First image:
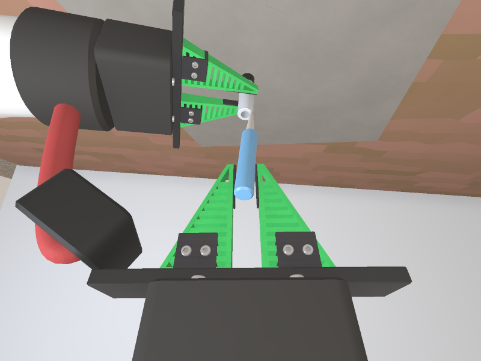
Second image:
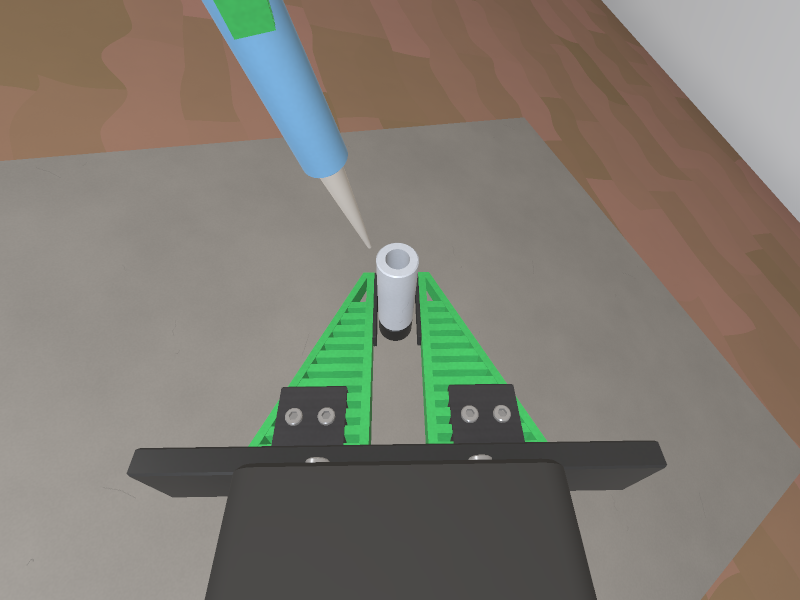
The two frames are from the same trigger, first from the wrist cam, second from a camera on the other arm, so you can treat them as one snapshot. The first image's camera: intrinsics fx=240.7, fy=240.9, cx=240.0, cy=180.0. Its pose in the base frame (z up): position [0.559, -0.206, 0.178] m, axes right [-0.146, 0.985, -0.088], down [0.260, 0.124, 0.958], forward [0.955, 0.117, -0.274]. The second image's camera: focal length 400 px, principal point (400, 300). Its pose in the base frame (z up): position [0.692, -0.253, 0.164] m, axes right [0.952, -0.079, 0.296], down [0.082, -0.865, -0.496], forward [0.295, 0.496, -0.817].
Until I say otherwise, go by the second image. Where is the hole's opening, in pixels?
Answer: (397, 259)
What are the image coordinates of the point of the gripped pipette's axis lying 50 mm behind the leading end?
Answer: (291, 93)
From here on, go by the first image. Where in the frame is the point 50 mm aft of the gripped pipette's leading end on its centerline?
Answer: (248, 149)
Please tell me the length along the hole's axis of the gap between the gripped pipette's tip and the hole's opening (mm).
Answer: 1.3 mm
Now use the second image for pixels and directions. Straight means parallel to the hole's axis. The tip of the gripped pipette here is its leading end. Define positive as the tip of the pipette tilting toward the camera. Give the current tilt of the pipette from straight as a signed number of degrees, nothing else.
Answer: -4.6
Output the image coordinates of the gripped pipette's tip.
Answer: (369, 246)
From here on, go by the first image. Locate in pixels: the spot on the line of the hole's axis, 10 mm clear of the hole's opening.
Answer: (244, 124)
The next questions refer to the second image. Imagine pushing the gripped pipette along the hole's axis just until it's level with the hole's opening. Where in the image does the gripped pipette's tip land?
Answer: (369, 249)
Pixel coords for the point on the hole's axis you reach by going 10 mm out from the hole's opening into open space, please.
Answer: (398, 236)
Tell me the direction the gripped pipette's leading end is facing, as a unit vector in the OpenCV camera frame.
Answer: [0.20, 0.40, 0.89]
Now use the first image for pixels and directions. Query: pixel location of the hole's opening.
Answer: (245, 114)
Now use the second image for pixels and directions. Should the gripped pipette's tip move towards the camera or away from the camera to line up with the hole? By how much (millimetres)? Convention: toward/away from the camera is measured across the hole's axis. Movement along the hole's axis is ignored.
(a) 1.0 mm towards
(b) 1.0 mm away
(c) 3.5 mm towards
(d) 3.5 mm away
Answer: c
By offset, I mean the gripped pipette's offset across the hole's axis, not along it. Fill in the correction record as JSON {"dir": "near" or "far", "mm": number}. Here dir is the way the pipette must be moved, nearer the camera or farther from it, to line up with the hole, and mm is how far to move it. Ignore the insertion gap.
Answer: {"dir": "near", "mm": 3.5}
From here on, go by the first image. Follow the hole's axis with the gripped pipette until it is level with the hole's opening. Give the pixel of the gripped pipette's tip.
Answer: (252, 107)
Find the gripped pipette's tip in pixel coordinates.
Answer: (252, 109)
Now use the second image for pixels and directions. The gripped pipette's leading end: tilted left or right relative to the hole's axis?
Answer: Right
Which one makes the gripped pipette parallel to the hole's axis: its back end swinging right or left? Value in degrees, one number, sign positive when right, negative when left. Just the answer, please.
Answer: 13.1
